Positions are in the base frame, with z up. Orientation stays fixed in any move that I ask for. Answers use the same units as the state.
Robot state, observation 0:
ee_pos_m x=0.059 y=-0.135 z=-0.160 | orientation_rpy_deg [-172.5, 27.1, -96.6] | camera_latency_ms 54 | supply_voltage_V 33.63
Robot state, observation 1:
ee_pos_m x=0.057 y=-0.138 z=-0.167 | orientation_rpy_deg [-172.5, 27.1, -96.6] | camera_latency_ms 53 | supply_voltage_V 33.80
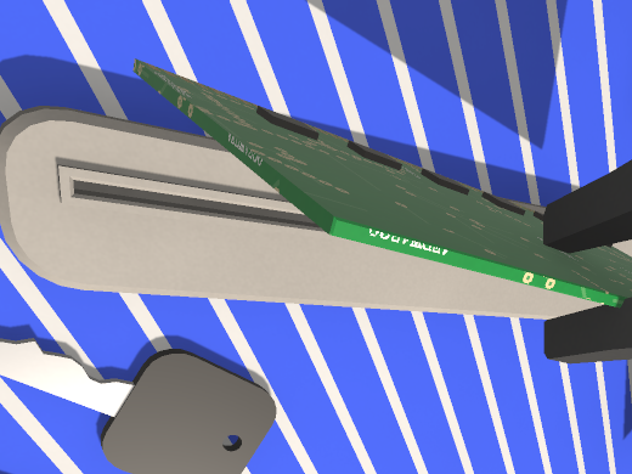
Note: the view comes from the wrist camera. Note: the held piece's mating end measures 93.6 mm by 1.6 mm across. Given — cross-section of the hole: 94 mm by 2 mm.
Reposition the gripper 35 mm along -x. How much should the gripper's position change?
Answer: x=-0.035 y=0.000 z=0.000
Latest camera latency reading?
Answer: 53 ms
